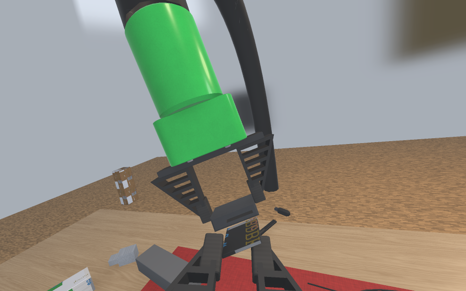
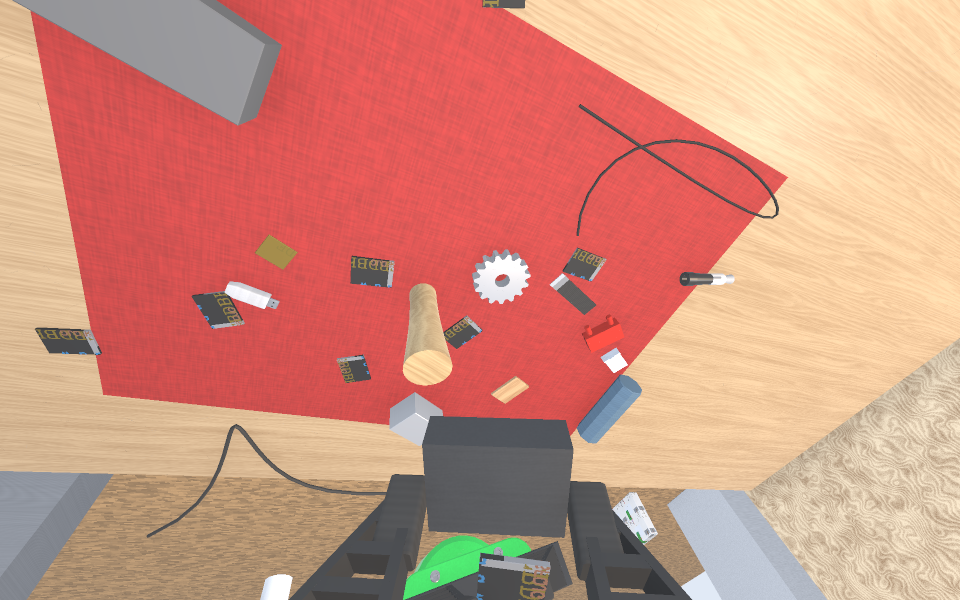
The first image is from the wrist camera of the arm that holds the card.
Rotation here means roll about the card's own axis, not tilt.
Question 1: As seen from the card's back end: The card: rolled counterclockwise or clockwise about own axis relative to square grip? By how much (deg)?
25° counterclockwise
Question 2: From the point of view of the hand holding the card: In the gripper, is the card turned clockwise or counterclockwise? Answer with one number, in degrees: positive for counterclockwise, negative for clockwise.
+25
